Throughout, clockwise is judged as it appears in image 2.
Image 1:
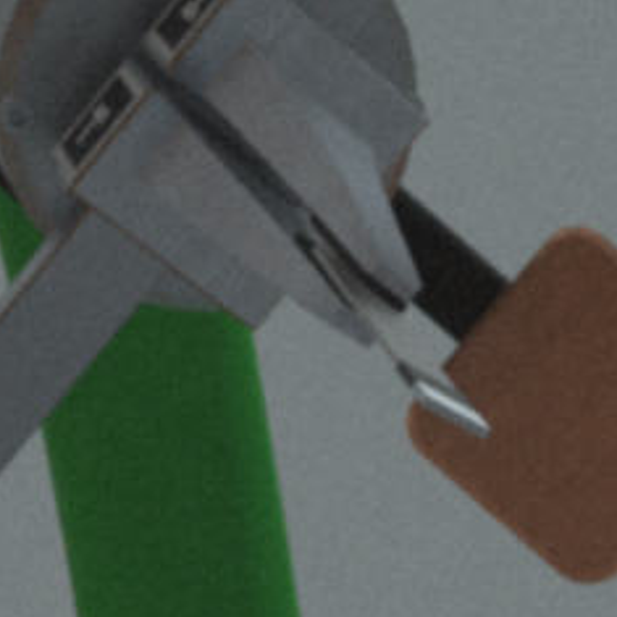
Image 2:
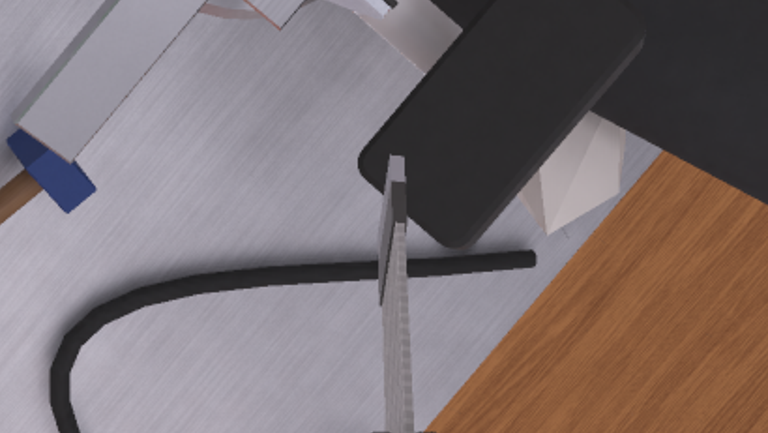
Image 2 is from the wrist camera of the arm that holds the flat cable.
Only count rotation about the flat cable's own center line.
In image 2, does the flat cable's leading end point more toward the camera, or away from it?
Away
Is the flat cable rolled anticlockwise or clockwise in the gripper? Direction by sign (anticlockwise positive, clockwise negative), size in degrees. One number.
-8
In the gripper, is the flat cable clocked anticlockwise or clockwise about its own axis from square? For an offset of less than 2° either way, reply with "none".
Clockwise
